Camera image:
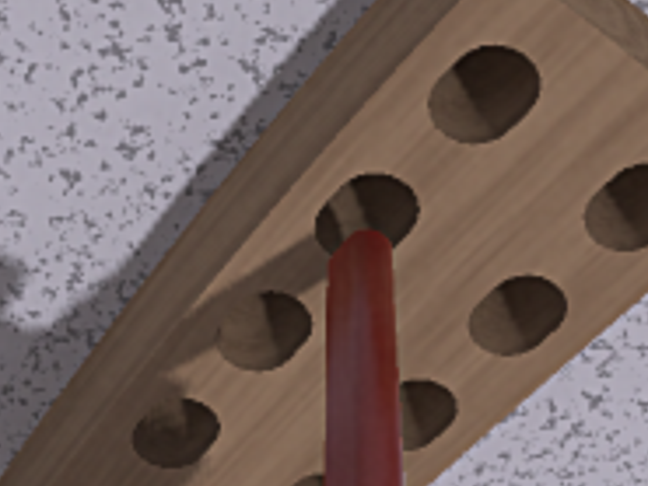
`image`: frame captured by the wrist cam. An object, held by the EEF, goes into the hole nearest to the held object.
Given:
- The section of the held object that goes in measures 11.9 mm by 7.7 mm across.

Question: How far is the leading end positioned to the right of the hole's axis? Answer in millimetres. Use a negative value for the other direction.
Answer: -1.3
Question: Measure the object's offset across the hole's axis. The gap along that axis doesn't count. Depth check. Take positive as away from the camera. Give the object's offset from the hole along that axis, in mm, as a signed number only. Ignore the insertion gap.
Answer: +2.6
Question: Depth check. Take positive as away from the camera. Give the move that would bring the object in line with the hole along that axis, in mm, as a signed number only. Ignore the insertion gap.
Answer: -2.6
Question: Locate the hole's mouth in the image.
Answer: (366, 219)
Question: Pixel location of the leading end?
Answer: (359, 245)
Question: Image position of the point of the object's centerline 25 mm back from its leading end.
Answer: (360, 336)
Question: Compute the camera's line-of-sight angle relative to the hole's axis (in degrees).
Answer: 32
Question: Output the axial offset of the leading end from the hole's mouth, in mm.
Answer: 3.9
